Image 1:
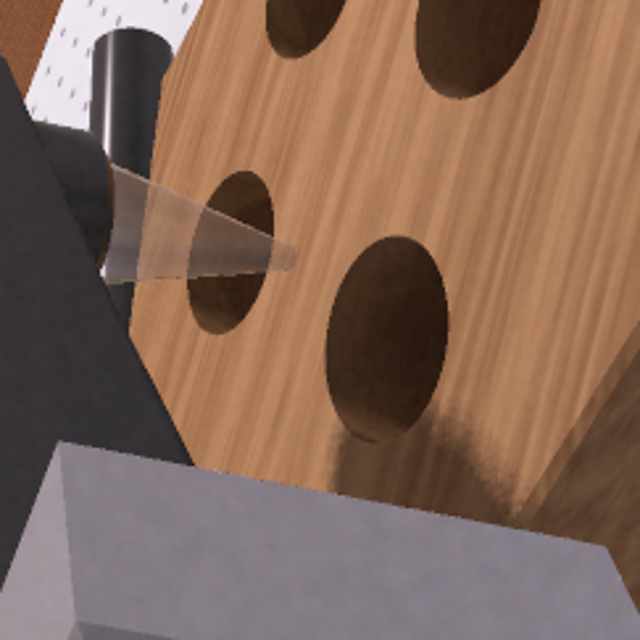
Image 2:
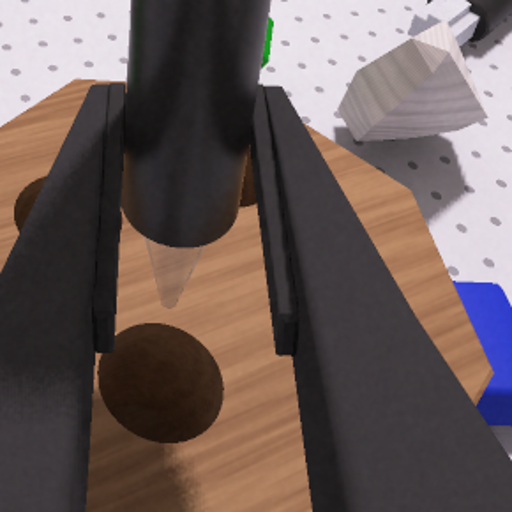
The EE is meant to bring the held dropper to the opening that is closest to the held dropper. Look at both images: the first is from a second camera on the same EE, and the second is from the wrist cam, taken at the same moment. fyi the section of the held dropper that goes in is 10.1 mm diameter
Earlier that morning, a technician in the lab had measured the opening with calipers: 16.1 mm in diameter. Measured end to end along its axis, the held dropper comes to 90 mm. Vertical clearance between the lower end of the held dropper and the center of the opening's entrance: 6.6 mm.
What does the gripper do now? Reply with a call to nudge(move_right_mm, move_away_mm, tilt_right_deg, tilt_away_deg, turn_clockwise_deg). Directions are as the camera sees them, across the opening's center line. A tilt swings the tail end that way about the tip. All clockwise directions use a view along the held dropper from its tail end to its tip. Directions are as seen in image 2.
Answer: nudge(1.7, -6.1, 6, 4, 0)
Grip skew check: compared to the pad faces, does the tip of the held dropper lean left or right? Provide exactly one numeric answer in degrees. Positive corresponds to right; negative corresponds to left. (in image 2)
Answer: -3
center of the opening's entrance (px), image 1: (383, 336)
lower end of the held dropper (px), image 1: (289, 258)
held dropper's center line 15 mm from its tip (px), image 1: (124, 227)
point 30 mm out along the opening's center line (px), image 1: (49, 227)
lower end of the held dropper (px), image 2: (168, 301)
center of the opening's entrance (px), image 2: (160, 379)
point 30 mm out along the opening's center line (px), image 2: (208, 212)
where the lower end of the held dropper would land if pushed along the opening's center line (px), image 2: (159, 334)
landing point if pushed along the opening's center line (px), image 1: (356, 280)
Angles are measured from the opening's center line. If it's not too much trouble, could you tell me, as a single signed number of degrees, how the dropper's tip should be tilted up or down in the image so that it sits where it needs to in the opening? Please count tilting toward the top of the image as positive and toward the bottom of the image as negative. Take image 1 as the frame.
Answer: -7°
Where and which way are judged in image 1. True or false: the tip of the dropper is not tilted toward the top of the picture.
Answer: False
